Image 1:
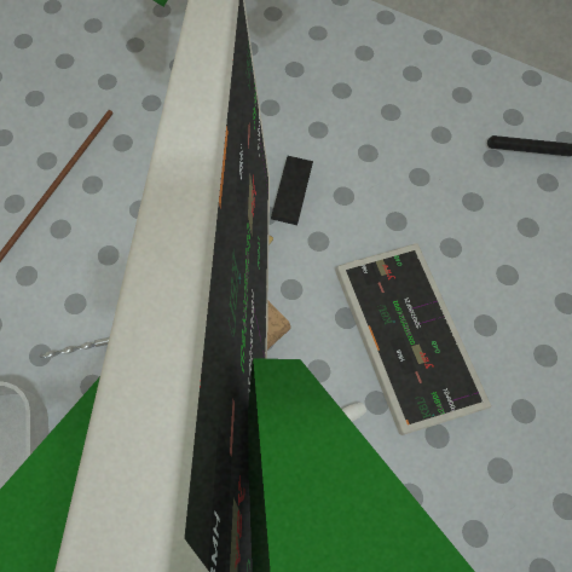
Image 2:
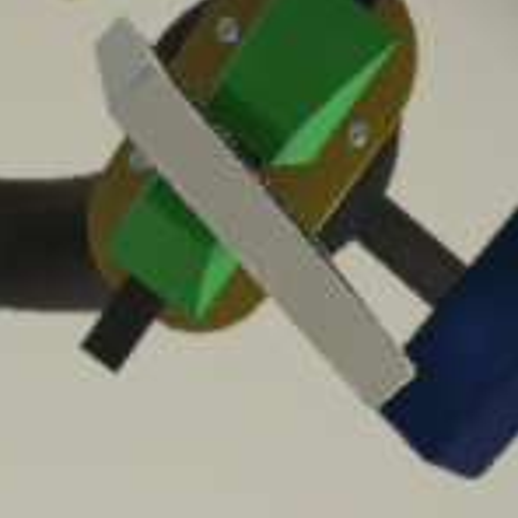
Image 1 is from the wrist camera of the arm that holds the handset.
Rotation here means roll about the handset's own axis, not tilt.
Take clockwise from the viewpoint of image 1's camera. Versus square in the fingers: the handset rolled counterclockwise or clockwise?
counterclockwise
